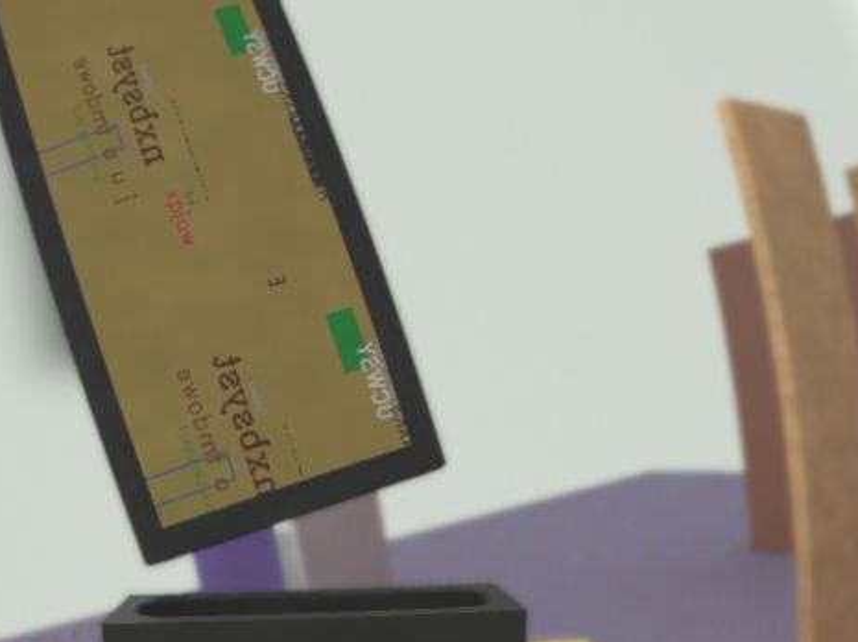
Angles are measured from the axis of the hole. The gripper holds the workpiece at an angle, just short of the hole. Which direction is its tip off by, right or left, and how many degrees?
Right, 16 degrees

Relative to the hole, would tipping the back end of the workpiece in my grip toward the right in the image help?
Yes

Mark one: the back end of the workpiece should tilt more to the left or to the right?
right

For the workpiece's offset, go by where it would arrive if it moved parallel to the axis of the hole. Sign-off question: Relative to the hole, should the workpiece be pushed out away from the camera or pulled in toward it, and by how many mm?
In toward the camera, 11.8 mm

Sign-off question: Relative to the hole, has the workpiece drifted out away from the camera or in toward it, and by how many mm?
Out away from the camera, 11.8 mm

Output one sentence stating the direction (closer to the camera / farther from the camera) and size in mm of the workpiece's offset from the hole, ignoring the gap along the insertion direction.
The workpiece is 11.8 mm farther from the camera.

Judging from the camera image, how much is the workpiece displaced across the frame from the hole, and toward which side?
2.1 mm toward the left

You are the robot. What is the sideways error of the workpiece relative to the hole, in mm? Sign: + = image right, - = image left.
-2.1 mm

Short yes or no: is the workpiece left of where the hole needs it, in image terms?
Yes
